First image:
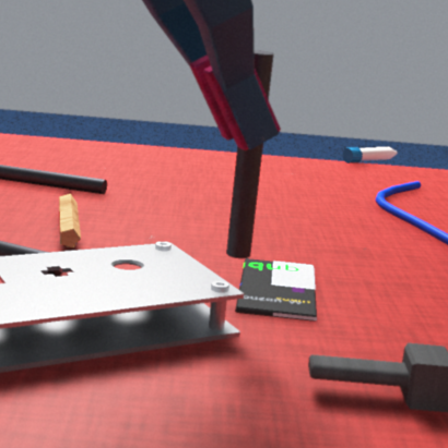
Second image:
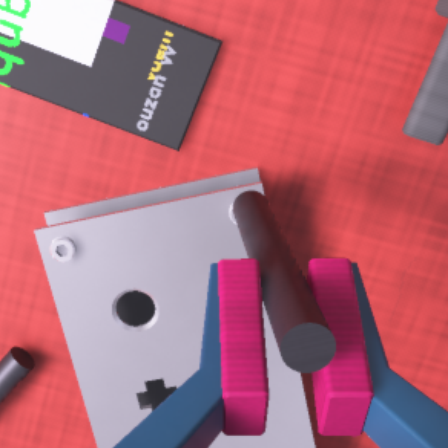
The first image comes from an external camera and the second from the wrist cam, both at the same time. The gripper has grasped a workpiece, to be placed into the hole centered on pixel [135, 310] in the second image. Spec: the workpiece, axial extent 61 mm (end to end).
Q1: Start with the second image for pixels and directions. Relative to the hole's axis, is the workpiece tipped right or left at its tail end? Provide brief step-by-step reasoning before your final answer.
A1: Tip at (250, 207)
50 mm back along its center line: (293, 311)
If it were straight, that would be at (272, 310)
The difference has a component of 20.5 px right
At about 6.81 px/mm, that's 20.5 / 6.81 = 3.0 mm
Its tail end leans asin(3.0 / 50) = 3° that way, so its tip points left
Answer: Right
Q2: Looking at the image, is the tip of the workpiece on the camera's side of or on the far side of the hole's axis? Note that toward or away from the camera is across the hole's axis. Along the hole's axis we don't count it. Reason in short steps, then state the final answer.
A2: The second image: tip at (250, 207), hole at (135, 310)
The first image: tip at (238, 254), hole at (127, 264)
Let g be the gap along the axis, d the offset away from the second image's camera, and s the offset to the right in the second image
s ≈ 24.8 mm
In the second image it looks -24.7 mm out along the axis: 0.43 g + 0.89 d - 0.14 s = -24.7
In the first image it looks 4.9 mm out along the axis: 0.94 g - 0.06 d - 0.32 s = 4.9
Solving: g = 11.8 mm, d = -29.5 mm
Answer: Camera's side
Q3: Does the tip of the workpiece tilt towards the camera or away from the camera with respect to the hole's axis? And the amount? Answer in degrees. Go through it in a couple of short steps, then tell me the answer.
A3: If it were straight, the workpiece would be seen about 18° from end-on
It's seen about 19° from end-on
Its tail end leans 19 - 18 = 1° away from the camera, so its tip points towards the camera
Answer: Towards, 1°
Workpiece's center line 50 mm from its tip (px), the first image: (256, 92)
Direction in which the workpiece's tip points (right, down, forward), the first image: [-0.10, 0.94, 0.32]
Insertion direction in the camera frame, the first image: [-0.09, 0.96, 0.27]
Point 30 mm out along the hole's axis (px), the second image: (124, 374)
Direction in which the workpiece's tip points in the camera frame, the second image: [0.00, -0.31, 0.95]
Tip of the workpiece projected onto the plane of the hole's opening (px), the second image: (247, 191)
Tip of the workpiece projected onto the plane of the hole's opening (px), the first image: (235, 290)
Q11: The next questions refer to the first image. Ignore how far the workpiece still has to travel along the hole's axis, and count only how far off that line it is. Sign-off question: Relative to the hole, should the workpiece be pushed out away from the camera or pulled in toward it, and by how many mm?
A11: Out away from the camera, 16.8 mm
